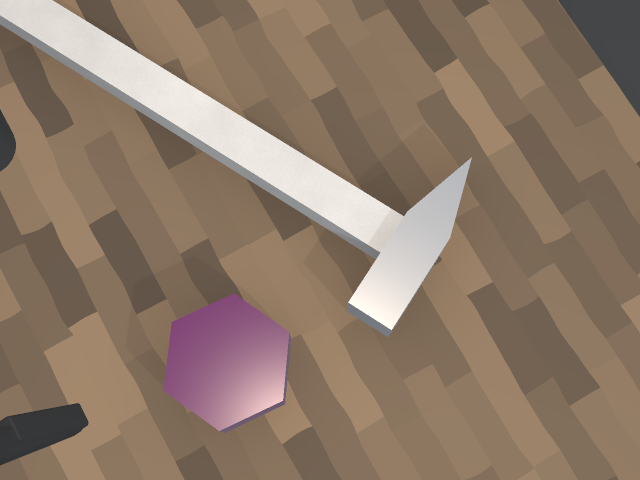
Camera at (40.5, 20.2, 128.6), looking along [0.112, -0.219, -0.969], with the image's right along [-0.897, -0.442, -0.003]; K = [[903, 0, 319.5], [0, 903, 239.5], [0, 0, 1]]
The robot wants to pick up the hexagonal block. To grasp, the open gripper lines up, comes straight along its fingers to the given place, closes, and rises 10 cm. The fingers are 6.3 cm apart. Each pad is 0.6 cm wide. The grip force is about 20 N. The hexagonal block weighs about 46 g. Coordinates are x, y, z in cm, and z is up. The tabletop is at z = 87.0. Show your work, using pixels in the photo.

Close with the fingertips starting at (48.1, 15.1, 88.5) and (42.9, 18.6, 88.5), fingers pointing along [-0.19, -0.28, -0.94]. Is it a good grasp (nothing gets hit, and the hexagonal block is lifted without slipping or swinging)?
Open fingertips: (222, 288) and (290, 411)
Their height above the table: 1.5 cm
Way in: clear.
The fingers overlap it by 0.8 cm from their tips.
Width at the pads: 5.2 cm
Once gripped, the pads press on it head-on.
Weight: about 46 g
Center of mass: (229, 363)
The pads can hold that.
Answer: Yes.
